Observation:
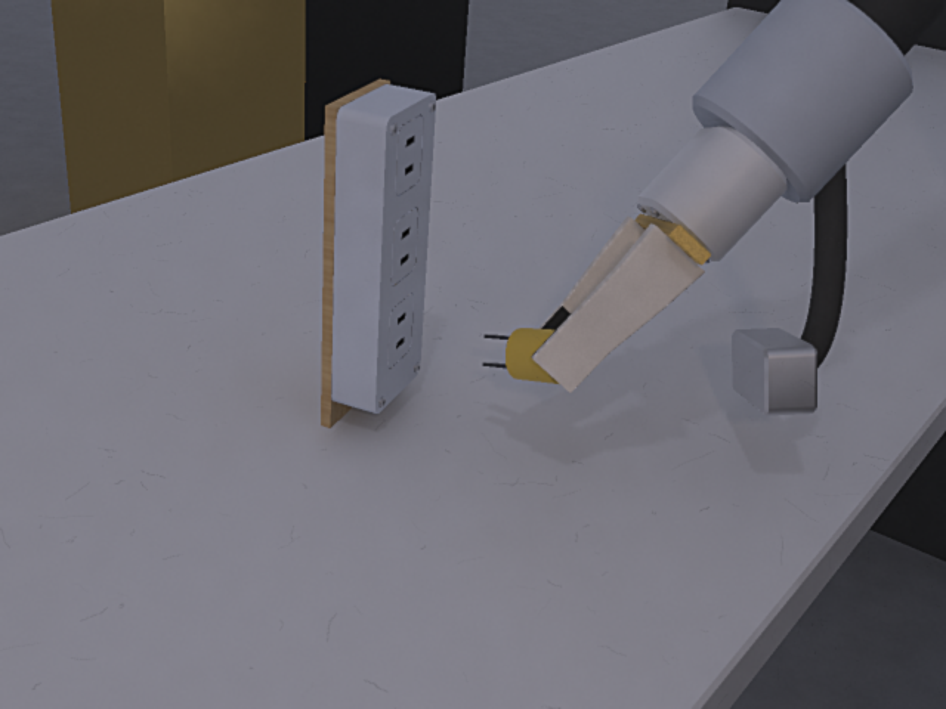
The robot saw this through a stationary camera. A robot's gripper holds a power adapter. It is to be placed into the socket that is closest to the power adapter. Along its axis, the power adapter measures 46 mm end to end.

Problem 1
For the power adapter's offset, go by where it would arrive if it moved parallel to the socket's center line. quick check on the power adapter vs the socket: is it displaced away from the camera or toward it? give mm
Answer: away from the camera, 4.3 mm

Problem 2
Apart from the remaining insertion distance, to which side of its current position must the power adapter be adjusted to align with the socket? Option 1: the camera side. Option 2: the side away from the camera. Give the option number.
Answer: 1

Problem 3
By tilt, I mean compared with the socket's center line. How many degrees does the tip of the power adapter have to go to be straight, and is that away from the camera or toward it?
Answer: 23°, toward the camera

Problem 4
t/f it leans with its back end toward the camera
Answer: true

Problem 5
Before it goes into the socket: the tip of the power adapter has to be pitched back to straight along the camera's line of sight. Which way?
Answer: Toward the lens

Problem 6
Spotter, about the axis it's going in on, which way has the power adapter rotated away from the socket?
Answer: Clockwise

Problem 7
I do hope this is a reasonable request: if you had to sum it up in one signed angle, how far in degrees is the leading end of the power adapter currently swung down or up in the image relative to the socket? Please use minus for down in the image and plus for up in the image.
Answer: -7°

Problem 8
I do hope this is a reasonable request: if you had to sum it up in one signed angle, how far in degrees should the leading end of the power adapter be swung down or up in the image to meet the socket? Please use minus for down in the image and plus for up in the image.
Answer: +7°

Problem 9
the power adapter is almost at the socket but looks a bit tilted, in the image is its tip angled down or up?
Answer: its tip is angled down.

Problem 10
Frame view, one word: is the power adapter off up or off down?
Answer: up

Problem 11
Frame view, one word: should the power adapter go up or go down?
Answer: down
